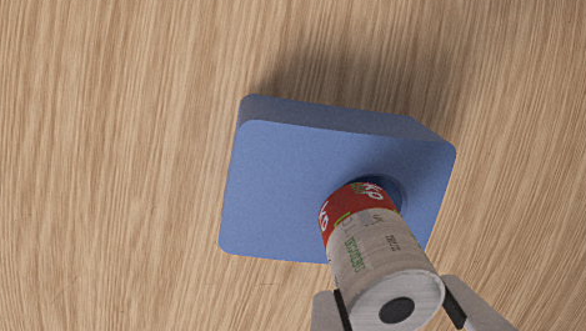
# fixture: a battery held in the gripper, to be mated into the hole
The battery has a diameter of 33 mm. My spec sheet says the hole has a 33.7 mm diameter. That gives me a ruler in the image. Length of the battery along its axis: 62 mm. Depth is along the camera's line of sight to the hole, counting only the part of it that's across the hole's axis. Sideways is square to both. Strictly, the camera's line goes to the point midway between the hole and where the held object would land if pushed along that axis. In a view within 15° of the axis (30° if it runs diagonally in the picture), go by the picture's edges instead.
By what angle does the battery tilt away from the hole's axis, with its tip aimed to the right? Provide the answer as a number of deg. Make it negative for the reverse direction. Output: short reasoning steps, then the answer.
Tip at (355, 214)
50 mm back along its center line: (387, 288)
If it were straight, that would be at (390, 284)
The difference has a component of 4.7 px to the left
At about 3.08 px/mm, that's 4.7 / 3.08 = 1.5 mm
Its rear end leans asin(1.5 / 50) = 2° that way, so its tip points to the right
Answer: +2

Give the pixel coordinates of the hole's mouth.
(368, 211)

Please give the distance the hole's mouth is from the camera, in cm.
18.6 cm

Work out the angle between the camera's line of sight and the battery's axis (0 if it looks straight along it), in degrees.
34

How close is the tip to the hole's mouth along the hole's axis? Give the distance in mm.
1.9 mm

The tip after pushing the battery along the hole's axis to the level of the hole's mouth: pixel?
(354, 212)

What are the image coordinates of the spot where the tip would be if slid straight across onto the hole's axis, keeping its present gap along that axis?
(369, 213)
